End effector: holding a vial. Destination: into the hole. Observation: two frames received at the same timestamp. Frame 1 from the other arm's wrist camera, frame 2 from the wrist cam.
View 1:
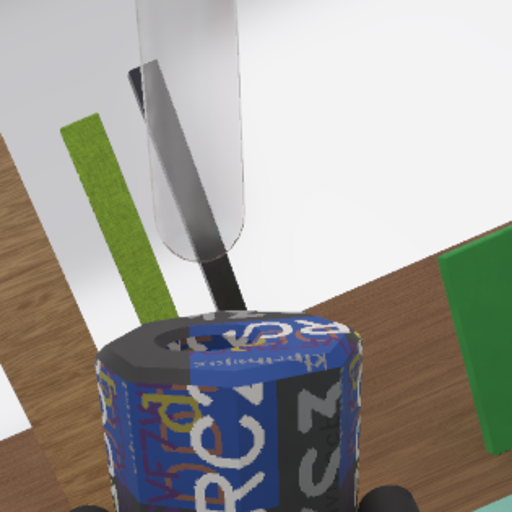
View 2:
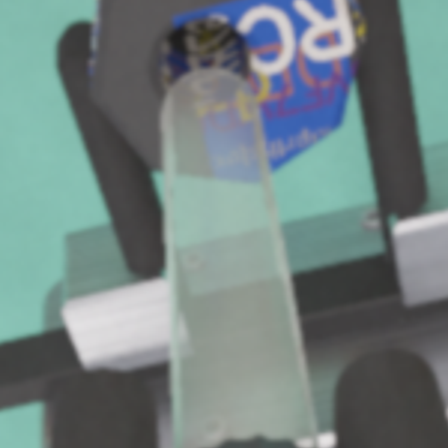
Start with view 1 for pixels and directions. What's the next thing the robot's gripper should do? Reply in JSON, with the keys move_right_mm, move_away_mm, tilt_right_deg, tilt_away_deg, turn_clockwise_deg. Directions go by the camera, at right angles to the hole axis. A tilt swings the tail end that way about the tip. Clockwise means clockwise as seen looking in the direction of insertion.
{"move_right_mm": 0.1, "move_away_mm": -0.1, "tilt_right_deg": 0, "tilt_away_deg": 0, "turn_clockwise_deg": 0}

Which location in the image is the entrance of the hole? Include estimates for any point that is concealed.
(207, 336)

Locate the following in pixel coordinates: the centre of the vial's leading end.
(202, 261)

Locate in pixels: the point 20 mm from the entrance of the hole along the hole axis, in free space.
(197, 173)

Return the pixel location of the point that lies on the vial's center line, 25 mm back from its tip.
(188, 32)

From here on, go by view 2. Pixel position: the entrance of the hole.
(205, 67)

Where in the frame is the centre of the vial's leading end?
(208, 98)

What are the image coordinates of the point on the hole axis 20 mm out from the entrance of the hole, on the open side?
(213, 136)

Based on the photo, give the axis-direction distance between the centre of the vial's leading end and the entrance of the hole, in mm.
9.7 mm

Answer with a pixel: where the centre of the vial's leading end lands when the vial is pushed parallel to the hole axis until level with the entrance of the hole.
(205, 66)

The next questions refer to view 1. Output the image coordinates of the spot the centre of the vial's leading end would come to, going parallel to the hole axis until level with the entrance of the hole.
(207, 336)
